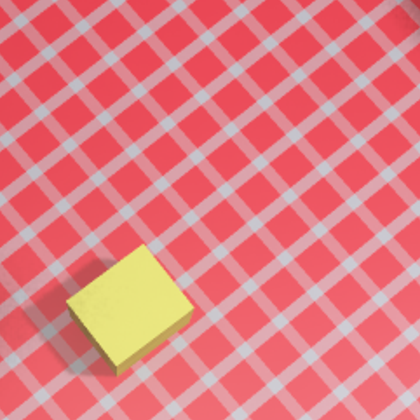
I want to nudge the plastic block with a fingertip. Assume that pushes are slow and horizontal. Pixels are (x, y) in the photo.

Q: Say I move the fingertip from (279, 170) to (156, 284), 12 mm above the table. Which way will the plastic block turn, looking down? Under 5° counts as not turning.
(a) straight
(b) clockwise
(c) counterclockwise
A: a
